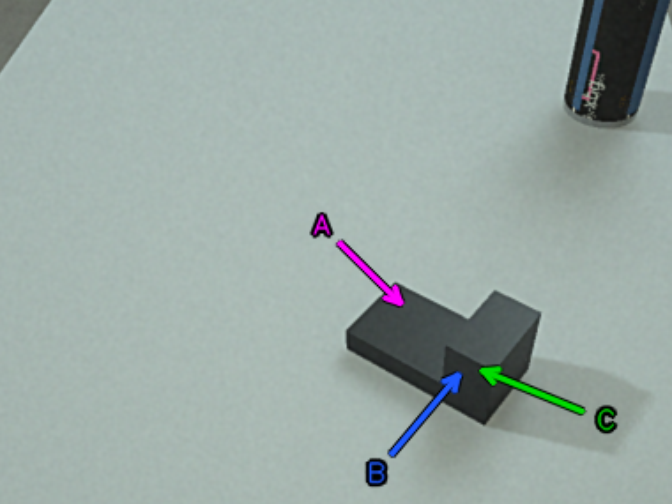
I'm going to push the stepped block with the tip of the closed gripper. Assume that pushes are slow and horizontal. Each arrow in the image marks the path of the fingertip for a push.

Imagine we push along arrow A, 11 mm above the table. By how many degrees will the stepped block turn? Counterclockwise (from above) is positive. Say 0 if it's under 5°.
0
